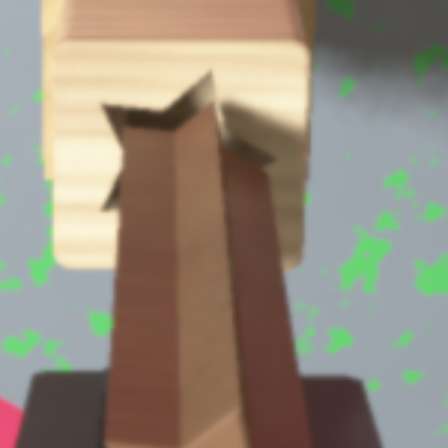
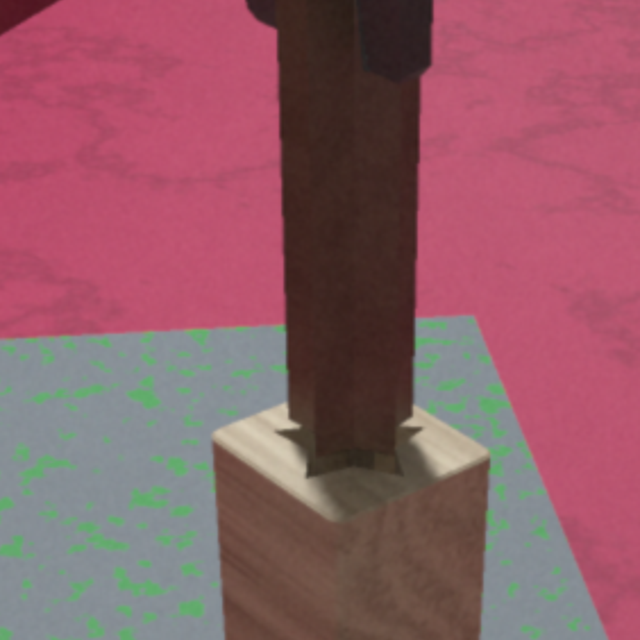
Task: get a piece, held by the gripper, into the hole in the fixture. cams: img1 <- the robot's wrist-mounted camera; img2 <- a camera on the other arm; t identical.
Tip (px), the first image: x=187, y=170
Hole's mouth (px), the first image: x=179, y=158
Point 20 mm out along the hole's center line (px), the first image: x=180, y=225
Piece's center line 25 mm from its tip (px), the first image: x=191, y=258
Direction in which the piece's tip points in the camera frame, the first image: [0.08, -0.33, 0.94]
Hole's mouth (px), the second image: x=351, y=442
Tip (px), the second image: x=352, y=430
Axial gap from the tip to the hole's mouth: 2.4 mm
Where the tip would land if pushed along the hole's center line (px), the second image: x=352, y=446
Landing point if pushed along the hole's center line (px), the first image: x=187, y=163

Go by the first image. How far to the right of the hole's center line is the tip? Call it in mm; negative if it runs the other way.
+0.9

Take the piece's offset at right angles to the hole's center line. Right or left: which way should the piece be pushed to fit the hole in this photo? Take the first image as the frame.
It should be pushed to the left.

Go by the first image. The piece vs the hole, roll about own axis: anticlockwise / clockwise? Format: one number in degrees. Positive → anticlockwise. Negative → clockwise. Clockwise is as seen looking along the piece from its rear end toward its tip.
0
